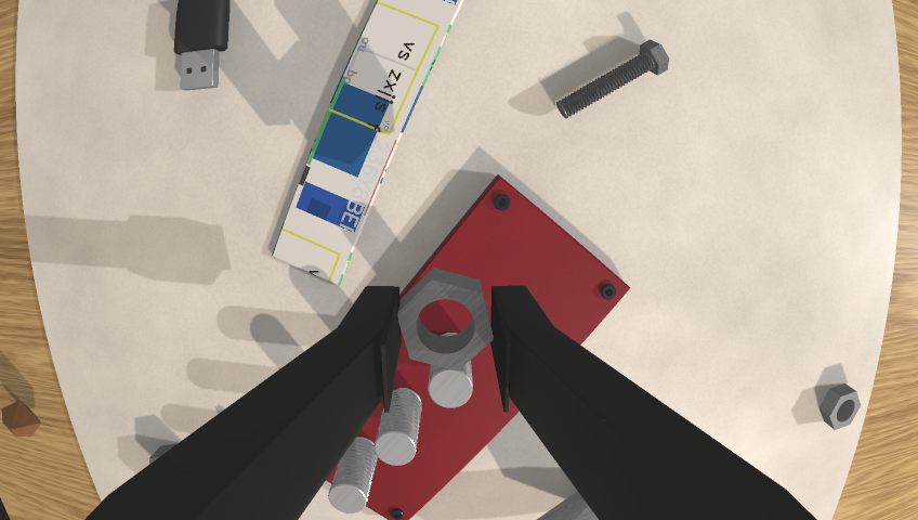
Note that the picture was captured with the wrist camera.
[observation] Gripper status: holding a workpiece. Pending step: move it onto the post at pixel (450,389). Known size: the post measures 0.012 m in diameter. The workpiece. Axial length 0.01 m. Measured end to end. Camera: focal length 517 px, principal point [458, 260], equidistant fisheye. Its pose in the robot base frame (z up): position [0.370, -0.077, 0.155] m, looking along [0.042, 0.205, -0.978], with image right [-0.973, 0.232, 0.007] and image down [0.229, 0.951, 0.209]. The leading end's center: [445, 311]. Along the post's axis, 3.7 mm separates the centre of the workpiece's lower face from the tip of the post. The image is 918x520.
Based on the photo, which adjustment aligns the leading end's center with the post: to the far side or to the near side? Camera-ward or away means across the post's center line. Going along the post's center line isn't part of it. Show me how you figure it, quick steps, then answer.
Leading end at [445, 311], post at [450, 389]
Gap along the axis ≈ 3.7 mm
Pushed straight on, it lands at [446, 306]
Its miss has a component of 82.6 px to the near side
Scale that way ≈ 3.69 px/mm
Offset = 82.6 / 3.69 = 22.4 mm
Answer: far side
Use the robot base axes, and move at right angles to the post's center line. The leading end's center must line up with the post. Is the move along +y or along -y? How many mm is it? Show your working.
Move right ≈ 1.8 mm, along [-0.96, 0.27, 0.00]
Move to the far side ≈ 22.4 mm, along [0.27, 0.96, 0.00]
y: 1.8 × 0.27 + 22.4 × 0.96 = 22.0 mm
Answer: 22.0 mm +y
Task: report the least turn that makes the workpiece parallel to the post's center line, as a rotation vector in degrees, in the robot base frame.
[2, 0, 0]
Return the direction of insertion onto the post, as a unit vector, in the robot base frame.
[0.00, 0.00, -1.00]
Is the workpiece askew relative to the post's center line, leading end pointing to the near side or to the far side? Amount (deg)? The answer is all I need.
2° to the near side
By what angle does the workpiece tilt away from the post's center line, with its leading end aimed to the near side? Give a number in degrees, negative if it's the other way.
+2
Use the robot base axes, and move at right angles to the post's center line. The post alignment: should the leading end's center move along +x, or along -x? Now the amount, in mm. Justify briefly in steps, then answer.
Move right ≈ 1.8 mm, along [-0.96, 0.27, 0.00]
Move to the far side ≈ 22.4 mm, along [0.27, 0.96, 0.00]
x: 1.8 × -0.96 + 22.4 × 0.27 = 4.3 mm
Answer: 4.3 mm +x
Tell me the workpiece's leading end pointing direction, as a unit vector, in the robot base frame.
[0.00, -0.04, -1.00]
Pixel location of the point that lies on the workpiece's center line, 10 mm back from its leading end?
[445, 326]
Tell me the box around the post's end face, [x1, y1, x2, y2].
[428, 369, 472, 408]
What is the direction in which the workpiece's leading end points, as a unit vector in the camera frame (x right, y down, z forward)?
[-0.01, -0.25, 0.97]
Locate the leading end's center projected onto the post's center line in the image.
[450, 395]
